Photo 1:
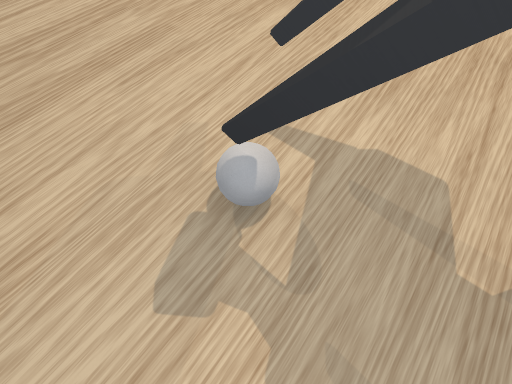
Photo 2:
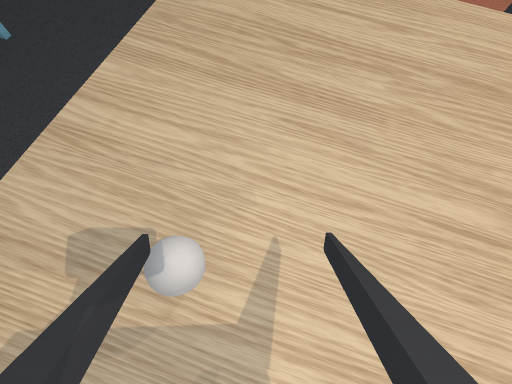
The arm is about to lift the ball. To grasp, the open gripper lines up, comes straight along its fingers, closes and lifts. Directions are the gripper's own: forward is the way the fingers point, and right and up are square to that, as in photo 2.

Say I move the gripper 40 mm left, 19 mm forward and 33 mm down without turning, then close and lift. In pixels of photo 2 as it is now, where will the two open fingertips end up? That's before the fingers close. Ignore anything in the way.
(103, 270) and (253, 267)

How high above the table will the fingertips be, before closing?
21 mm

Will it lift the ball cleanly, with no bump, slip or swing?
Yes
